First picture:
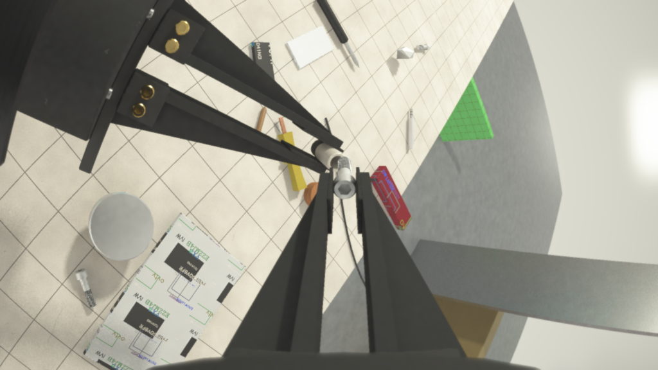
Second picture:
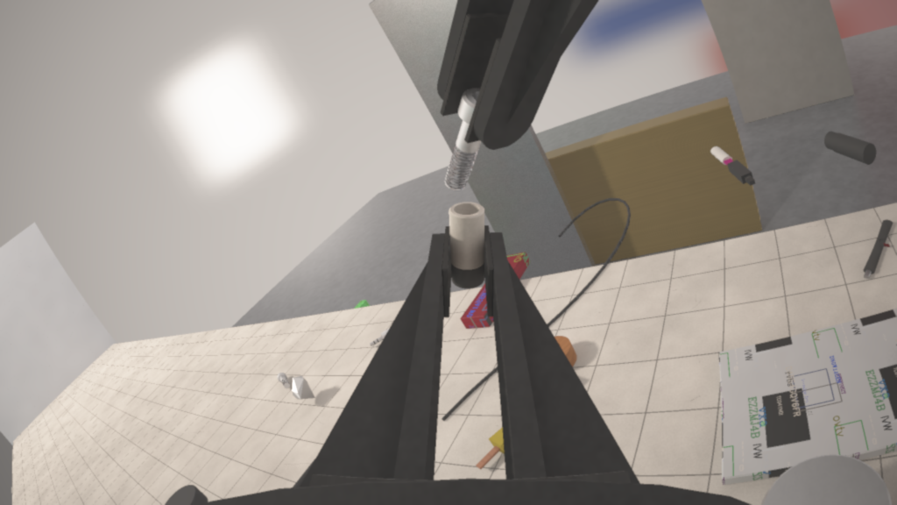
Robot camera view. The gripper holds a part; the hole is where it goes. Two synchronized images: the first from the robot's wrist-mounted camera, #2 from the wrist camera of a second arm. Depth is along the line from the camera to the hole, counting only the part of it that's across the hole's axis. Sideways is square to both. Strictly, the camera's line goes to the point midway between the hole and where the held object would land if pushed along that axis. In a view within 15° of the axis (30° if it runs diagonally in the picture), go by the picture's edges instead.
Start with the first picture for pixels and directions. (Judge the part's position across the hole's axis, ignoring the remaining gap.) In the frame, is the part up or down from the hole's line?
It's up from the line in the frame.
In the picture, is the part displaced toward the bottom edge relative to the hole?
No
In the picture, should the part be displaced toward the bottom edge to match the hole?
Yes
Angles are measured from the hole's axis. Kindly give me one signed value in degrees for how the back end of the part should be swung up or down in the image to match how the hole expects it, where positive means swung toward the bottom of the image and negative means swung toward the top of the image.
-18°
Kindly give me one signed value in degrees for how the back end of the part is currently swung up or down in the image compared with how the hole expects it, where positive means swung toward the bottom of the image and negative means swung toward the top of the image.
+18°
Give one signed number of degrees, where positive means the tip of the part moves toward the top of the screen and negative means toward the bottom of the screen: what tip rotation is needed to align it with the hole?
-18
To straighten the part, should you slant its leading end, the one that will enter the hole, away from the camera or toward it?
toward
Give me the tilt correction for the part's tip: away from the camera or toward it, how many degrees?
Toward the camera, 18°
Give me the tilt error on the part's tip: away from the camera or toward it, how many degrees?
Away from the camera, 18°
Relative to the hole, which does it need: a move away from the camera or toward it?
away
